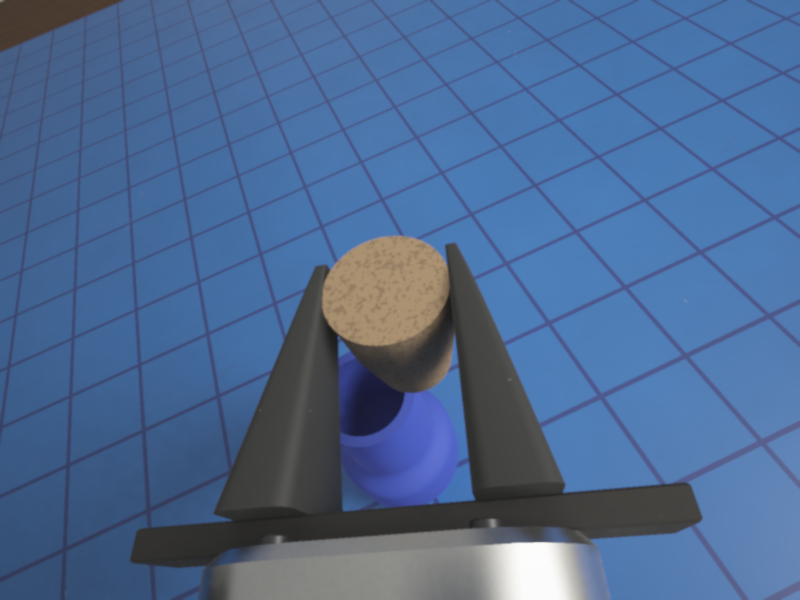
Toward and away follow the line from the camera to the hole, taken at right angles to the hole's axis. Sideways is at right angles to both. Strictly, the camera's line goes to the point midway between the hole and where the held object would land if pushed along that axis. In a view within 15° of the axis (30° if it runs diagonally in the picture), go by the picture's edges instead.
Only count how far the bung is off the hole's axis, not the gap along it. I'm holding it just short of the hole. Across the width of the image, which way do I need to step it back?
To the left.
